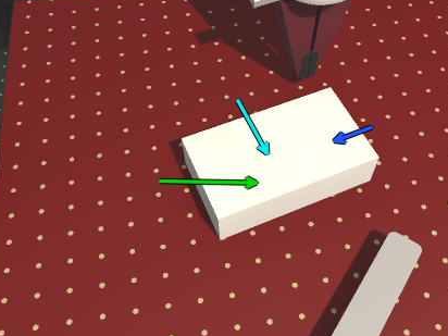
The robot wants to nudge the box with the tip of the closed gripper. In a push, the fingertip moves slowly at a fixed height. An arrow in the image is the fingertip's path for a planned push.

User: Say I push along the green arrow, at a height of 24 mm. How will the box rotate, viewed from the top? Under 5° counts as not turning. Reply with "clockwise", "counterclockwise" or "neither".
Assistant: counterclockwise
